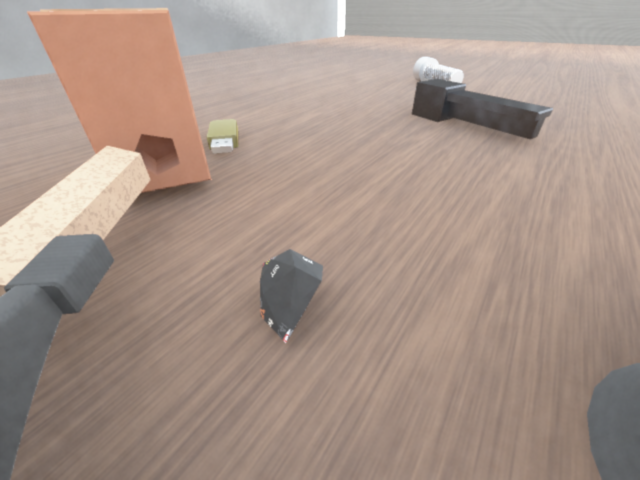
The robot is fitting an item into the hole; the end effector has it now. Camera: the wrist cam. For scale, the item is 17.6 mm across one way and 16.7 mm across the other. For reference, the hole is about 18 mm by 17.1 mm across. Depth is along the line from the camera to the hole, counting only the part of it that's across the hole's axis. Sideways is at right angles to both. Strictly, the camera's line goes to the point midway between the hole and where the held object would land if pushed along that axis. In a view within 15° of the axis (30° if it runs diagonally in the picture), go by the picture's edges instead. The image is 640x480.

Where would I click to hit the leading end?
(125, 167)
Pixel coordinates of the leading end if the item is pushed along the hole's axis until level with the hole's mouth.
(126, 158)
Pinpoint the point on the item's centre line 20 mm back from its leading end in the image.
(99, 193)
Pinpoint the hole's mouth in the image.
(157, 154)
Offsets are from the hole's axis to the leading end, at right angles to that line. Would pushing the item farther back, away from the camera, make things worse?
Yes
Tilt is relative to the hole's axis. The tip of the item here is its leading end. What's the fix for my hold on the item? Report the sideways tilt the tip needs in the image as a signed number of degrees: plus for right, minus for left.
-18°
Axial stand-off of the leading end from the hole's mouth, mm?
9.6 mm
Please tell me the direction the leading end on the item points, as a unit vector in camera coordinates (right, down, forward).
[-0.09, -0.61, 0.79]
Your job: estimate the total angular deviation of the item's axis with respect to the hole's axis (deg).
19
